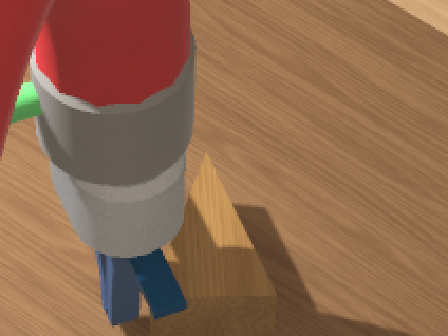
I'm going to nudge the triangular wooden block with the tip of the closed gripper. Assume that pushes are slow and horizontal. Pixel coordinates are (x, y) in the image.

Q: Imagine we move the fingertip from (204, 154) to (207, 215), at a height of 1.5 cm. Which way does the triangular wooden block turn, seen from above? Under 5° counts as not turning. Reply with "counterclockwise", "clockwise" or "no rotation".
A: no rotation
